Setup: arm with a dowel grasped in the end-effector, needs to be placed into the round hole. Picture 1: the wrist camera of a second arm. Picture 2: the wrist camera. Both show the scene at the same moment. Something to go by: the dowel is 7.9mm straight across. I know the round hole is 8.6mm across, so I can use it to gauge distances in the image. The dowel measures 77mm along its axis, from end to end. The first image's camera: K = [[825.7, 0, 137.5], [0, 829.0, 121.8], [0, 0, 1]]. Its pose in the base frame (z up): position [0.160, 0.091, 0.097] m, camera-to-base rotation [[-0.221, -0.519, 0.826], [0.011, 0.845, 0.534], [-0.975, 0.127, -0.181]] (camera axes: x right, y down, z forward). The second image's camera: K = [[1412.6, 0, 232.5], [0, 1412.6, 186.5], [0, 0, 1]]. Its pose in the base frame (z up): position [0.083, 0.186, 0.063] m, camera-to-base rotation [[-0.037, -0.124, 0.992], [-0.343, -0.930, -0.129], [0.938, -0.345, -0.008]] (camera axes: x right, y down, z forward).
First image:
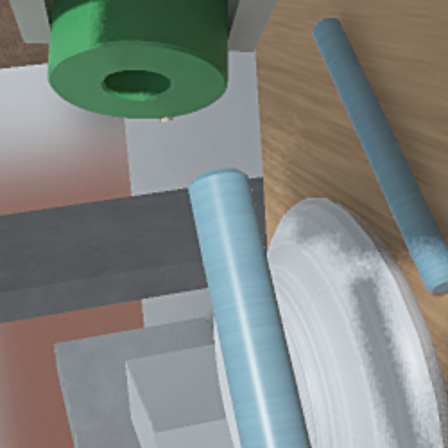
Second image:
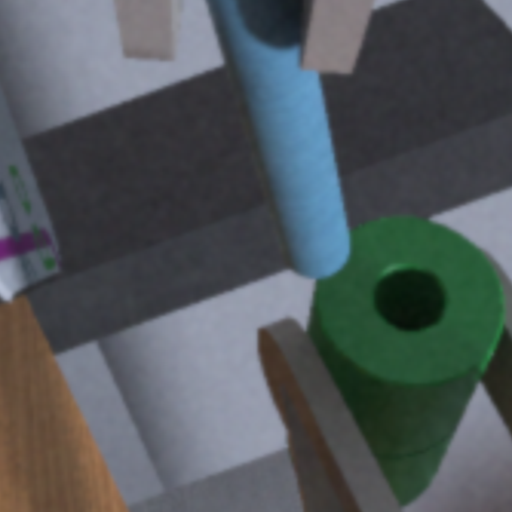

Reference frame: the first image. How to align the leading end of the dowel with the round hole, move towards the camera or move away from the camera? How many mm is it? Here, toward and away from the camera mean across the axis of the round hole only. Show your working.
The first image: leading end at [216, 176], round hole at [137, 85]
The second image: leading end at [316, 250], round hole at [409, 297]
Let g be the gap along the axis, d the offset away from the first image's camera, and s the offset to the right in the first image
s ≈ 10.5 mm
In the first image it looks 11.3 mm out along the axis: 0.91 g + 0.42 d - 0.02 s = 11.3
In the second image it looks -11.8 mm across the axis (right is positive): -0.72 d - 0.7 s = -11.8
Solving: g = 9.8 mm, d = 6.2 mm
Final answer: 6.2 mm towards
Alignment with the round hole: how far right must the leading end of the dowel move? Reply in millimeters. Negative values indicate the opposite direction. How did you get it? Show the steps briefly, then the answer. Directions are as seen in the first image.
Leading end at [216, 176], round hole at [137, 85]
Gap along the axis ≈ 9.8 mm
Pushed straight in, it lands at [216, 106]
Its miss has a component of 79.9 px right
Scale that way ≈ 7.6 px/mm
Offset = 79.9 / 7.6 = 10.5 mm
Final answer: -10.5
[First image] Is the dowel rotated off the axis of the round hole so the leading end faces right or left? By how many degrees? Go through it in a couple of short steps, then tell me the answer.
Leading end at [216, 176]
30 mm back along its center line: [269, 417]
If it were straight, that would be at [216, 421]
The difference has a component of 53.2 px right
At about 8.6 px/mm, that's 53.2 / 8.6 = 6.2 mm
Its back end leans asin(6.2 / 30) = 12° that way, so its leading end points left
Final answer: 12° left
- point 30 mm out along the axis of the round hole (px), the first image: [127, 324]
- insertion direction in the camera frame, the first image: [0.04, -0.93, 0.38]
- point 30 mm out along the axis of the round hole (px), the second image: [451, 165]
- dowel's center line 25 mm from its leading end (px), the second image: [292, 150]
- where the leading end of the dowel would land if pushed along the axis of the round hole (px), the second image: [309, 289]
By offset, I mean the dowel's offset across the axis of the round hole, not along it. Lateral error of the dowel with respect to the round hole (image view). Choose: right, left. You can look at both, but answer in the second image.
Left
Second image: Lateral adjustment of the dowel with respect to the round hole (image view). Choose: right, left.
Right
